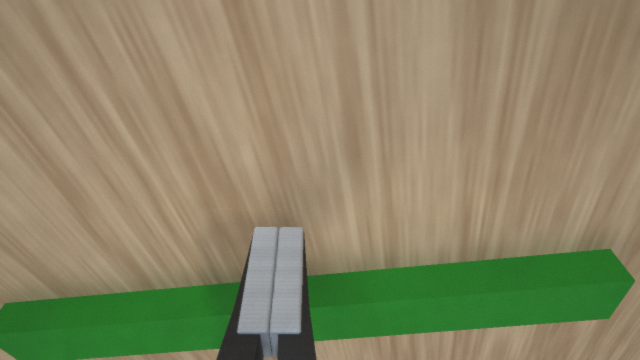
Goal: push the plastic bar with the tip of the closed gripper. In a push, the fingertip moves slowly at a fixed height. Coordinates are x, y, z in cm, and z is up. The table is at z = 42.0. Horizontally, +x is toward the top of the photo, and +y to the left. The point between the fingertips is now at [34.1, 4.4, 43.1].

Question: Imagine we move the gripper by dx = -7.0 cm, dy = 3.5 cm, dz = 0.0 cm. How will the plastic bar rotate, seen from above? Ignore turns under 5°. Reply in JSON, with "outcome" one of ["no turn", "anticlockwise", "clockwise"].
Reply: {"outcome": "anticlockwise"}

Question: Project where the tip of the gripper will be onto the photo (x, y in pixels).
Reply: [214, 345]

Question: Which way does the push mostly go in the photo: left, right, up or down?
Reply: down

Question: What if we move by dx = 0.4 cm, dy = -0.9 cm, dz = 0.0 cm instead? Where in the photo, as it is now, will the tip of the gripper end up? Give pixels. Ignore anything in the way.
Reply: [306, 233]

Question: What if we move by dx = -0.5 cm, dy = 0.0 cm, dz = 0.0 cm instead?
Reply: [280, 250]

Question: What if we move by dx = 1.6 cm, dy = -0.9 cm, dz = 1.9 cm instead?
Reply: [303, 255]

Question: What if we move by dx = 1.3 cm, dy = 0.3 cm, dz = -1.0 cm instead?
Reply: [269, 191]

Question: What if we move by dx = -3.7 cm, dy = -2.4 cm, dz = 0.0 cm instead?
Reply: [346, 303]

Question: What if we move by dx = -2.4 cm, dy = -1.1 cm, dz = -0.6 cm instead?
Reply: [314, 269]
